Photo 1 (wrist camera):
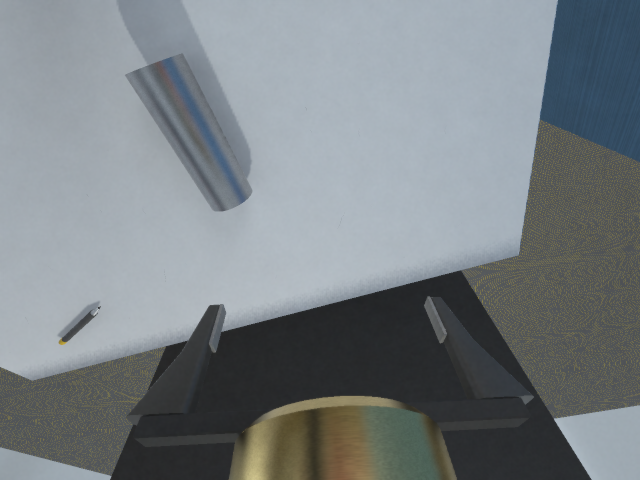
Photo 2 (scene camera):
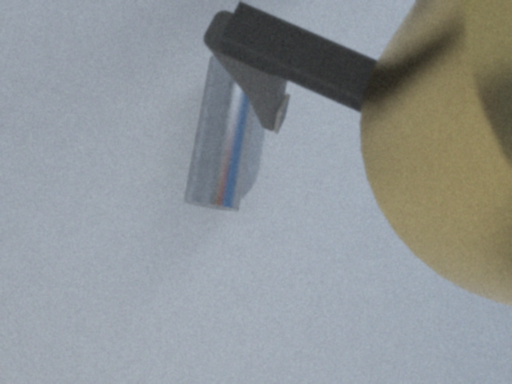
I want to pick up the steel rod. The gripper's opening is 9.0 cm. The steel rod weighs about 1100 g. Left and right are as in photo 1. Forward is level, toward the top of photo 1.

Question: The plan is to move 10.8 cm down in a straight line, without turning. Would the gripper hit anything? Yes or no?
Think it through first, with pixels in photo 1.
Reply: Path of the gripper's tip: (326, 304) to (317, 188)
Height above the table: 16.6 cm to 5.8 cm
Nothing is in the way.
Answer: No
